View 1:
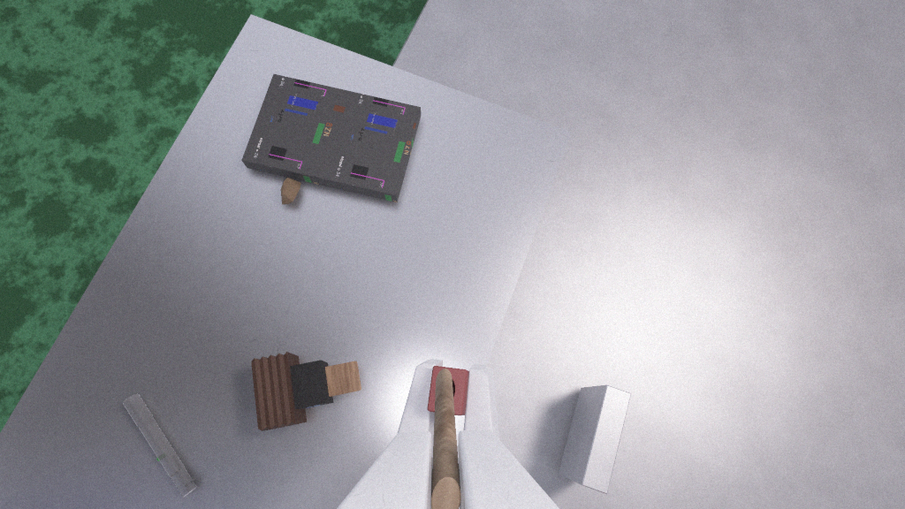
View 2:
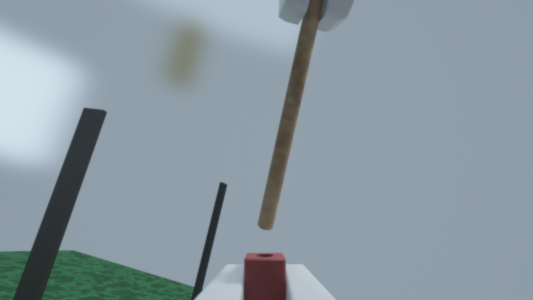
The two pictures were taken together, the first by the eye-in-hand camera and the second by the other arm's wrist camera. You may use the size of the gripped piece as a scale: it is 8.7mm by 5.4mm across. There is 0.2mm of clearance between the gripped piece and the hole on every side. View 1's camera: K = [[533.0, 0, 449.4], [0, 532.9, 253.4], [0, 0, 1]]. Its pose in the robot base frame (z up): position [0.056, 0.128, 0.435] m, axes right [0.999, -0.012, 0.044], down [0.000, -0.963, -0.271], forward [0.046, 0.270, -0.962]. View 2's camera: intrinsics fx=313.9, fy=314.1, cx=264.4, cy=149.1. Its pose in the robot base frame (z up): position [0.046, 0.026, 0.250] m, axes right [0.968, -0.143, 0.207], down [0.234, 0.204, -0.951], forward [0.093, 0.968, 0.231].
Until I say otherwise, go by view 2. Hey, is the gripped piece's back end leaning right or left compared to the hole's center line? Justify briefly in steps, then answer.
Tip at (265, 226)
50 mm back along its center line: (297, 80)
If it were straight, that would be at (265, 88)
The difference has a component of 30.1 px right
At about 2.84 px/mm, that's 30.1 / 2.84 = 10.6 mm
Its back end leans asin(10.6 / 50) = 12° that way, so its tip points left
So: right
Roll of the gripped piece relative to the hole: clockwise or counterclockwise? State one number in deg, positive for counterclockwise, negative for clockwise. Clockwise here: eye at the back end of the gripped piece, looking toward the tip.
-2
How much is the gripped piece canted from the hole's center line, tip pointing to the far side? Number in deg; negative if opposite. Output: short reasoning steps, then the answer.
If it were straight, the gripped piece would be seen about 88° from end-on
It's seen about 73° from end-on
Its back end leans 88 - 73 = 15° to the near side, so its tip points to the far side
So: +15
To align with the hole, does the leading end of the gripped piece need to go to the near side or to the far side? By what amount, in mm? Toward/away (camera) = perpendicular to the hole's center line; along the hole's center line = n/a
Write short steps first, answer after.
Tip at (265, 226), hole at (264, 255)
Gap along the axis ≈ 9.2 mm
Pushed straight in, it lands at (265, 254)
Its miss has a component of 1.0 px to the far side
Scale that way ≈ 0.36 px/mm
Offset = 1.0 / 0.36 = 2.8 mm
So: 2.8 mm to the near side
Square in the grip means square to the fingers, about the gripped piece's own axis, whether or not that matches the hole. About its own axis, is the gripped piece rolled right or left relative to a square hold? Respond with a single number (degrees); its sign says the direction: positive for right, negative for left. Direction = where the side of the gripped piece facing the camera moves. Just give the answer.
-9
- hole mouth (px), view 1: (447, 390)
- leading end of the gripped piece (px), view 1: (443, 381)
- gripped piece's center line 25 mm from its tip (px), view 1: (444, 404)
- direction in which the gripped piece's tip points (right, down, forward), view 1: [-0.02, -0.03, 1.00]
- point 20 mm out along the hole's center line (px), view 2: (264, 193)
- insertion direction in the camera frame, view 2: [0.00, 0.98, -0.21]
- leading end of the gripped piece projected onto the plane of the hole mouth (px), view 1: (448, 382)
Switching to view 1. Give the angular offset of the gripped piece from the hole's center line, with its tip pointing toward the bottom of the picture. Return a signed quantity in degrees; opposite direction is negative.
-17
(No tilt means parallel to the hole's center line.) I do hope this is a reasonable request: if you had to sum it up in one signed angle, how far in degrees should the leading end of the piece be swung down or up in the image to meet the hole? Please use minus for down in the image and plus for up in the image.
-17°
